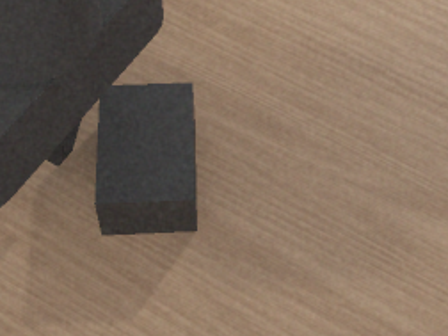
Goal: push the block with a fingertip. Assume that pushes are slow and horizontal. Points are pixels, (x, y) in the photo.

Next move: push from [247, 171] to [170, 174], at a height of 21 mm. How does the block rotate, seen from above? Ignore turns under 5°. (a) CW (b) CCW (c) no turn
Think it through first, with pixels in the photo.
In the photo, it goes mostly left.
The center of mass is at [147, 157]. Projected to the push's height, it's at [146, 147].
The push's line passes below the center of mass.
Pushing left, below the center of mass, turns it clockwise.
Answer: a
